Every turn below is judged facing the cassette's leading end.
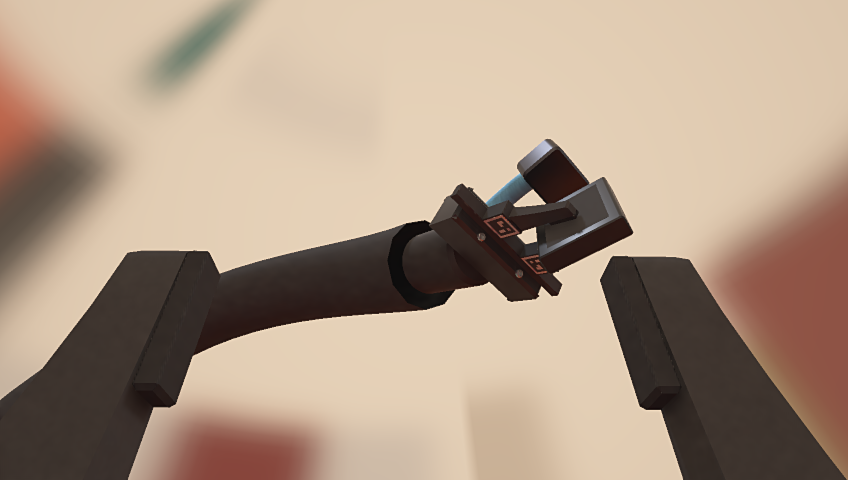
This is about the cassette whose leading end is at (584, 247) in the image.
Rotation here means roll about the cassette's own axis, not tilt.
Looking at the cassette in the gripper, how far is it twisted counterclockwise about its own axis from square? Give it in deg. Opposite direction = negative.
-7.1
